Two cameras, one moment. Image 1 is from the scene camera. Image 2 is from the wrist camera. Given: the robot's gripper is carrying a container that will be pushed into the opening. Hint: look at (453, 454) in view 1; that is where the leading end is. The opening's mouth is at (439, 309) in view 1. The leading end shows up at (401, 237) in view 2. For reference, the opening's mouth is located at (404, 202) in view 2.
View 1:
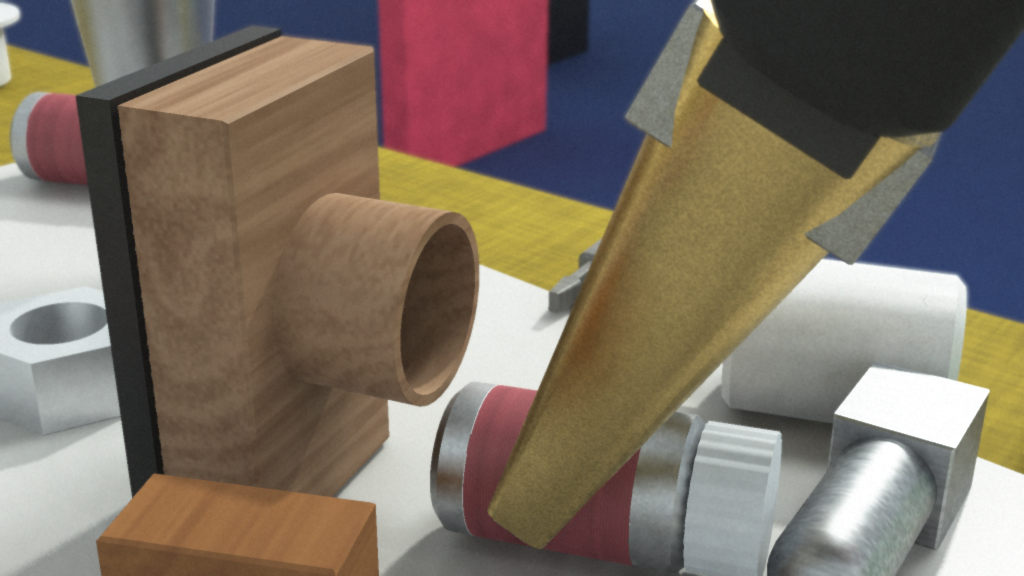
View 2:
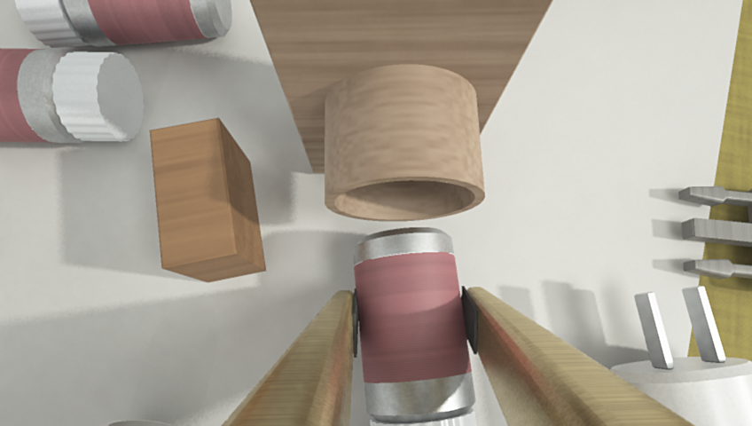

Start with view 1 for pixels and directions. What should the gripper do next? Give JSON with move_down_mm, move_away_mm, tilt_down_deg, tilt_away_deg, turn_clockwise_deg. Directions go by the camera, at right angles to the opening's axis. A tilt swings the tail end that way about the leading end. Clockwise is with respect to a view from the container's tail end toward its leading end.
{"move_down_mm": -24.2, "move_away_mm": -16.2, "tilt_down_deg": 3, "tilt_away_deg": -3, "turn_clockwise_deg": 0}
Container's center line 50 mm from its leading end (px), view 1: (730, 501)
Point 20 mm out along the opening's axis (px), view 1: (549, 330)
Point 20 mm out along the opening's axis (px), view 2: (408, 298)
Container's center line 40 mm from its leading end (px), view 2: (419, 394)
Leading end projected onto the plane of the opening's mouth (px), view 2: (401, 232)
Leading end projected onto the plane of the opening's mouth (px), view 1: (445, 452)

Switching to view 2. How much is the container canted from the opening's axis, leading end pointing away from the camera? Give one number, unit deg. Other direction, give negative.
1

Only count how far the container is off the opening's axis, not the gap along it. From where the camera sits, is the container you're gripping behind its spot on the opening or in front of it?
Behind

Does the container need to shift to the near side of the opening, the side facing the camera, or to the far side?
near
